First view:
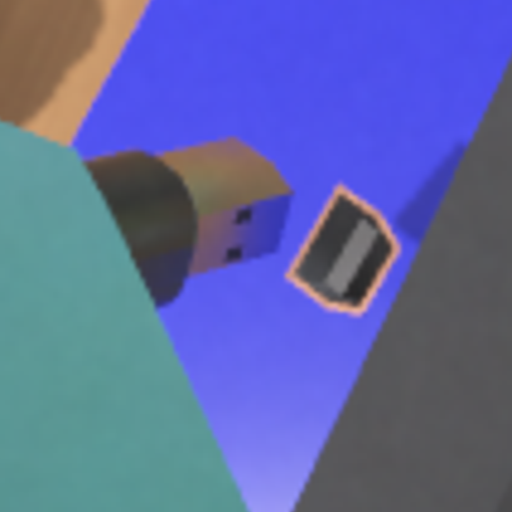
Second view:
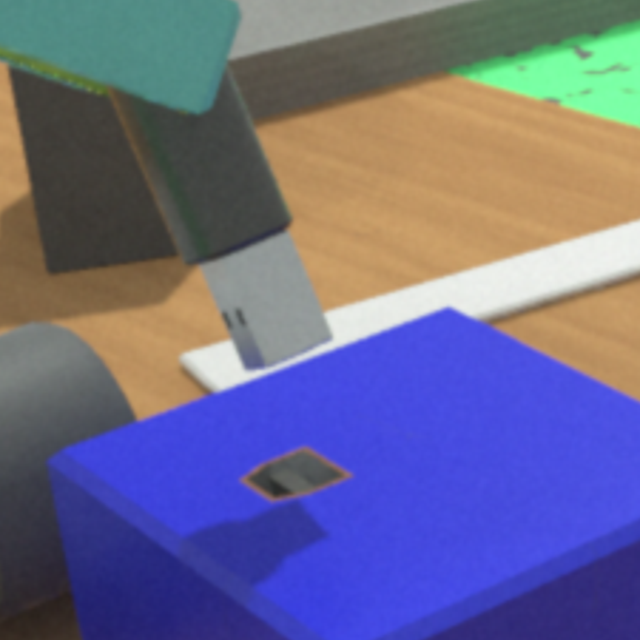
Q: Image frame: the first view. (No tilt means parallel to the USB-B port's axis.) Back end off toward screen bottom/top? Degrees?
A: Toward screen bottom, 23°
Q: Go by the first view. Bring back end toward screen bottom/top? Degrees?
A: Toward screen top, 23°
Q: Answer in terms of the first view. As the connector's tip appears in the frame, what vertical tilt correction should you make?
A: Tip tilted down
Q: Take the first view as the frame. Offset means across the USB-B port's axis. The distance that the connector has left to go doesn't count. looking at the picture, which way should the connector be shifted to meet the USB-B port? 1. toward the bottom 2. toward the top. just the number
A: 1
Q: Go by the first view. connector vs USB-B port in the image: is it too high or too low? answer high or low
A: high
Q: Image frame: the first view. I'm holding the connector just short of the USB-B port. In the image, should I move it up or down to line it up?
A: down
